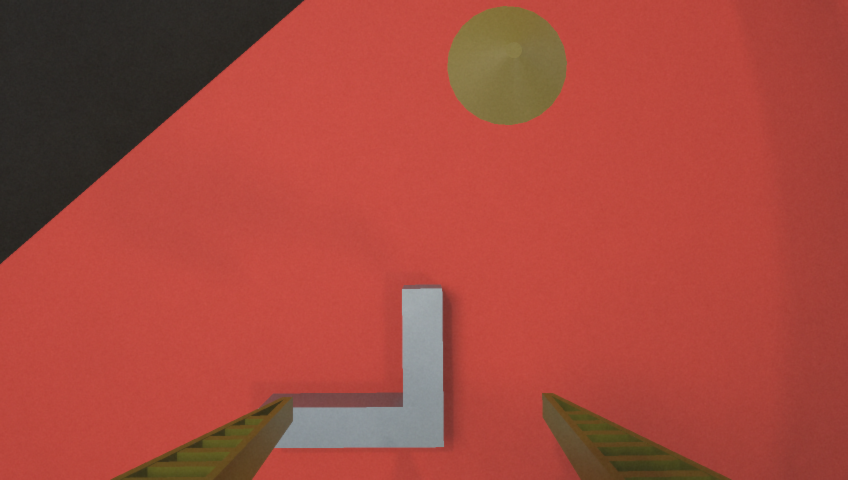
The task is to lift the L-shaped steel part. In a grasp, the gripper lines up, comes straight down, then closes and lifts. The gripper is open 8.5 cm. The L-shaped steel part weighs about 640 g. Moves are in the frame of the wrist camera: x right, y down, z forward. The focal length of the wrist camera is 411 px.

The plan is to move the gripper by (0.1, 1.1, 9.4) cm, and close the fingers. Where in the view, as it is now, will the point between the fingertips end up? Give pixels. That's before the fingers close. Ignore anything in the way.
(422, 359)

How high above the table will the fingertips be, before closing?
1.5 cm

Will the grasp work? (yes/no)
yes

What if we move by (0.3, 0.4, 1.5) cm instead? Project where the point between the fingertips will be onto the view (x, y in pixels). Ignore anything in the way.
(425, 402)

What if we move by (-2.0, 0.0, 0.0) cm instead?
(358, 406)
